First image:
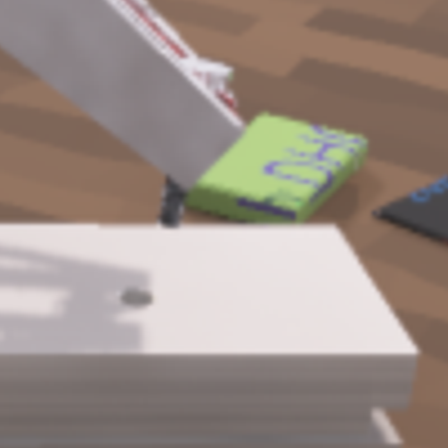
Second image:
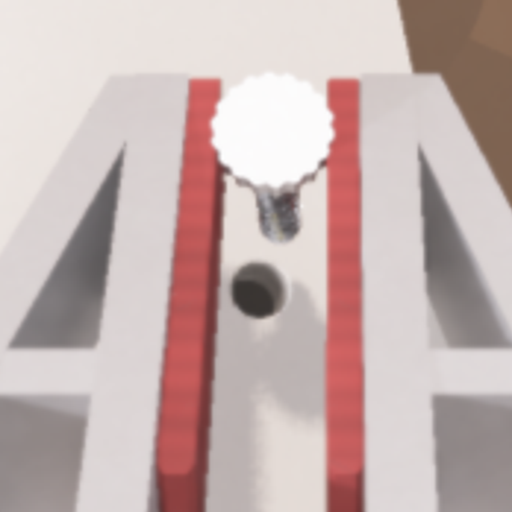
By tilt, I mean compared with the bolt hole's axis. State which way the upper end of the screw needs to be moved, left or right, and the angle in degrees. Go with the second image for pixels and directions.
Right, 9.7 degrees
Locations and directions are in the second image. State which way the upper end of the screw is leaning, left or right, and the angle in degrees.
Left, 9.7 degrees
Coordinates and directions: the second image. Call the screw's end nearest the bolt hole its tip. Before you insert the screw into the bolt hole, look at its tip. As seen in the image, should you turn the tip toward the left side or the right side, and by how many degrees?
The left side, 9.7 degrees
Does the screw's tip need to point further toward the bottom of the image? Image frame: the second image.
No
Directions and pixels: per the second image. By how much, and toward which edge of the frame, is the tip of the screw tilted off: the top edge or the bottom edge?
4.9° toward the bottom edge
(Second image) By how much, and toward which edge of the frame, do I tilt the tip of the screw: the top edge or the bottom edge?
4.9° toward the top edge
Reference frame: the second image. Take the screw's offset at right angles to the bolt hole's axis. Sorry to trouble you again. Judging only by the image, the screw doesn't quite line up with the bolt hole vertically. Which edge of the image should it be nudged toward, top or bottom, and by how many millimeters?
Bottom, 2.7 mm
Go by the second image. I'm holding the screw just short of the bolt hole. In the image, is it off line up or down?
up
